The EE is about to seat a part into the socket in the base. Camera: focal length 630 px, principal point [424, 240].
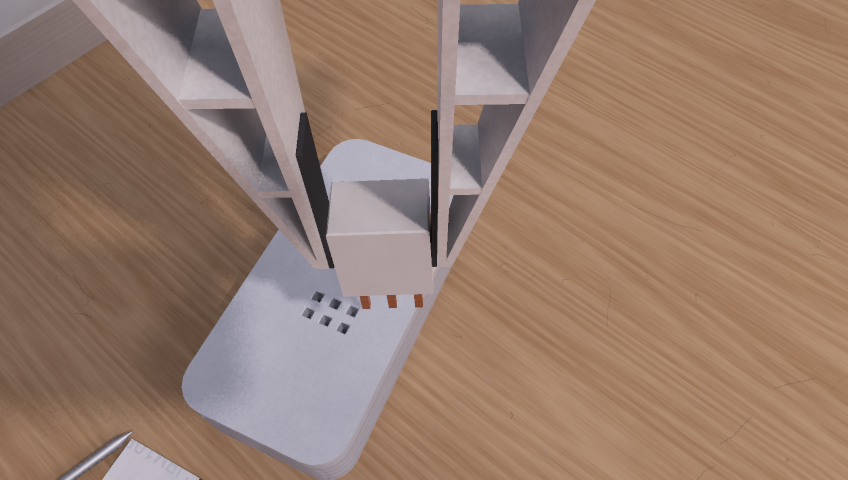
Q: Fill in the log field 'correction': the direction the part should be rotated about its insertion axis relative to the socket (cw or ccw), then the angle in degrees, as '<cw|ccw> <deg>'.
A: cw 25

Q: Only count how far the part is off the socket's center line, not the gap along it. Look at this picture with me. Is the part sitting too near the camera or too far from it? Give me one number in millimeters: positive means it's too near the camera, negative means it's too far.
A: +17 mm

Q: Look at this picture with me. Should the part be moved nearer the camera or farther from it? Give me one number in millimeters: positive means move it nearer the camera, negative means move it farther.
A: -17 mm

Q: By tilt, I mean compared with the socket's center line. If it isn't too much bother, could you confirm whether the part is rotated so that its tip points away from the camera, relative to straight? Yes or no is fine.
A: No

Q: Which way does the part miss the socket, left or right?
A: right
